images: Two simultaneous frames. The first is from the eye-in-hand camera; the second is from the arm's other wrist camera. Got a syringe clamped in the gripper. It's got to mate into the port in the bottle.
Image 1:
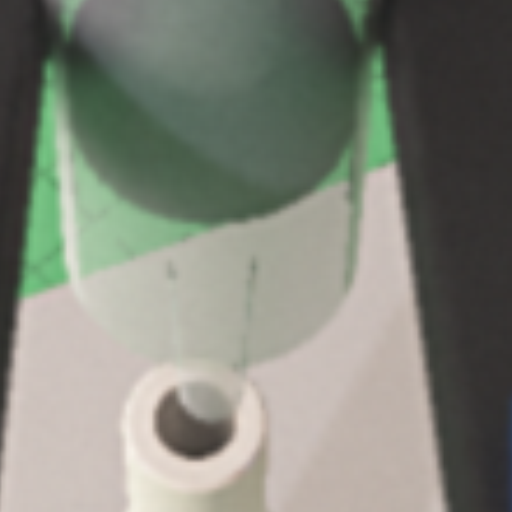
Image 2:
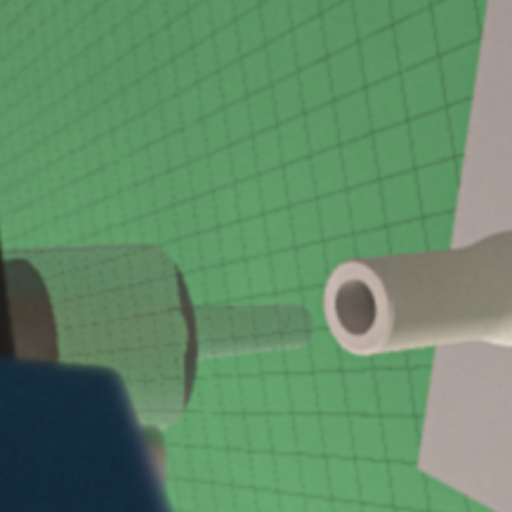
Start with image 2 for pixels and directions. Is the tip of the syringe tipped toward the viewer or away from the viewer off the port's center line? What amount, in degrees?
toward, 1.9°
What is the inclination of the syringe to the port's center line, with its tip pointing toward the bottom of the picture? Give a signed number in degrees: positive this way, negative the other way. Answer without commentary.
+2.5
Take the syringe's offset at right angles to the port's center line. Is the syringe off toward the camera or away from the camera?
toward the camera
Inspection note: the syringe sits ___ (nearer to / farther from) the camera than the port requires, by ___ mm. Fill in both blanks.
Nearer to, 3.3 mm
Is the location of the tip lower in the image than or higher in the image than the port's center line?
lower
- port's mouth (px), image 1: (195,419)
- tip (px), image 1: (211,392)
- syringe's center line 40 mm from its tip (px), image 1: (212,39)
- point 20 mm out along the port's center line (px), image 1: (192,287)
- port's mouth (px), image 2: (355,307)
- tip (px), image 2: (299,325)
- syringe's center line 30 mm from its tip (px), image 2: (55,343)
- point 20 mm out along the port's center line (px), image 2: (211,323)
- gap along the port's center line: 10.8 mm
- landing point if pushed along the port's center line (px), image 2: (376,316)
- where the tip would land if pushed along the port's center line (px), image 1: (212,459)
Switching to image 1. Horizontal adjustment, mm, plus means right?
-1.3 mm
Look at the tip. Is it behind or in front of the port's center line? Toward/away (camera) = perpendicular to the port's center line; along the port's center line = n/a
in front
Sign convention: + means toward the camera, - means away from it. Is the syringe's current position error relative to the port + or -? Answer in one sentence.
The error is +.
